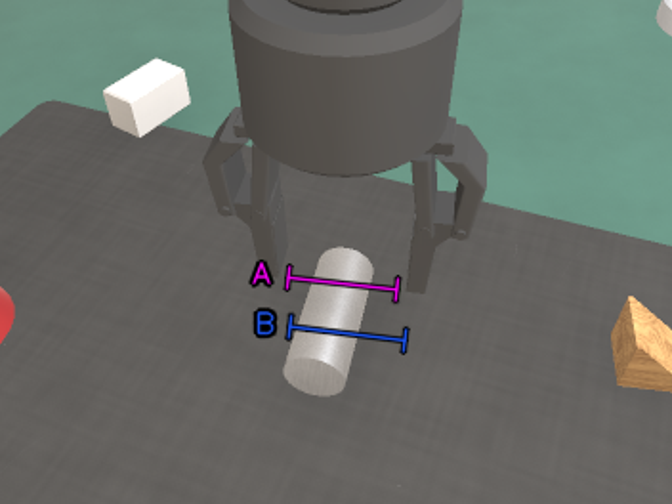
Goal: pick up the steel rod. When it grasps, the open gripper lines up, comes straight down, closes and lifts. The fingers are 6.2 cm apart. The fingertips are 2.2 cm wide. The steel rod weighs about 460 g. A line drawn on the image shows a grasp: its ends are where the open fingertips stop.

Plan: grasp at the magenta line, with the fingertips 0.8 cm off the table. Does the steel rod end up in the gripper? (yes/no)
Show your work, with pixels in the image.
Open fingertips: [288, 277] and [396, 289]
Way in: clear.
The fingers overlap it by 2.3 cm from their tips.
Width at the pads: 3.1 cm
Once gripped, the pads press on it head-on.
Weight: about 460 g
Center of mass: [331, 319], 3.3 cm horizontally from the middle of where it's gripped
The pads can hold that.
Answer: yes
